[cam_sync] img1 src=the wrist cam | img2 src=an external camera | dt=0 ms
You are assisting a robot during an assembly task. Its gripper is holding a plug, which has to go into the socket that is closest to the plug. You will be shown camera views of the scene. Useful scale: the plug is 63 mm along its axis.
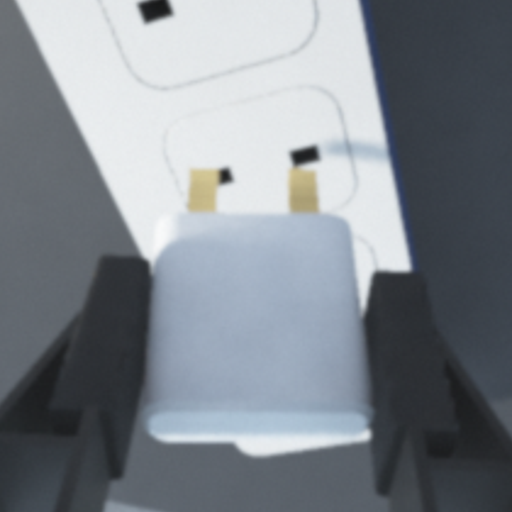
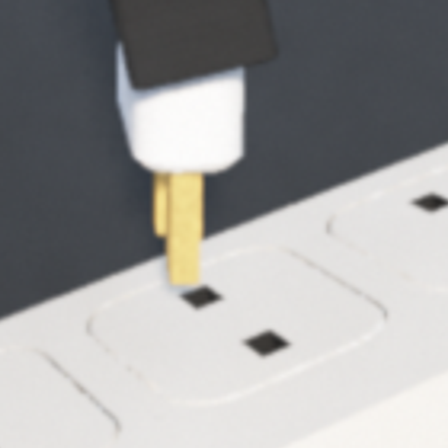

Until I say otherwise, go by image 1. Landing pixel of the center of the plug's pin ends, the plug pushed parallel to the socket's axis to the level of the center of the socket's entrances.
(254, 145)
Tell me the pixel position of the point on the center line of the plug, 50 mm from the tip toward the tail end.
(256, 363)
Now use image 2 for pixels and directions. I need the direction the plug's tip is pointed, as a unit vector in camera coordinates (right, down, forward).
[-0.05, 0.97, 0.25]
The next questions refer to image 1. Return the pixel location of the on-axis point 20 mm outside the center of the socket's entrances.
(258, 212)
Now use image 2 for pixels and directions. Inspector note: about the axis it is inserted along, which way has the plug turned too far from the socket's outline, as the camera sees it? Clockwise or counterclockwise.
clockwise
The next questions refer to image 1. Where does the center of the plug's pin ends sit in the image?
(252, 173)
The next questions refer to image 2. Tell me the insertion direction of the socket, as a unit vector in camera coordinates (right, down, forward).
[0.16, 0.92, 0.36]
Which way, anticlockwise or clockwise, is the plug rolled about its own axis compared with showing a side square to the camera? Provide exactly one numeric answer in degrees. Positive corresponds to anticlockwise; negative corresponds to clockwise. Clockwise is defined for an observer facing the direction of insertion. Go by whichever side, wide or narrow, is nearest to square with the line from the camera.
+5
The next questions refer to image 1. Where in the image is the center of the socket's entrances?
(261, 166)
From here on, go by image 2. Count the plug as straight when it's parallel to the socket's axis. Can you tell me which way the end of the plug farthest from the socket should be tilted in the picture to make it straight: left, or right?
Left
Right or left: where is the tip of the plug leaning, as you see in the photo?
left
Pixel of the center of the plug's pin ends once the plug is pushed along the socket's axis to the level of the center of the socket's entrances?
(195, 334)
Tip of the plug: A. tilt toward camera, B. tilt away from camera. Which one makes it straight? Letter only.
B
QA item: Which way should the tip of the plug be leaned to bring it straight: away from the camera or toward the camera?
The tip should be leaned 4° away from the camera.
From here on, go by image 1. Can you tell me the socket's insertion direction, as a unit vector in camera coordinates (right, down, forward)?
[0.05, -0.66, 0.75]
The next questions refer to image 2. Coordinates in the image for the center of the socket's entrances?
(232, 319)
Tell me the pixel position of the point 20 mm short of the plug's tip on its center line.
(177, 118)
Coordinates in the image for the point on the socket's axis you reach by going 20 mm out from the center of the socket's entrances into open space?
(204, 196)
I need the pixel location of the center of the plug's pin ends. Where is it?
(175, 253)
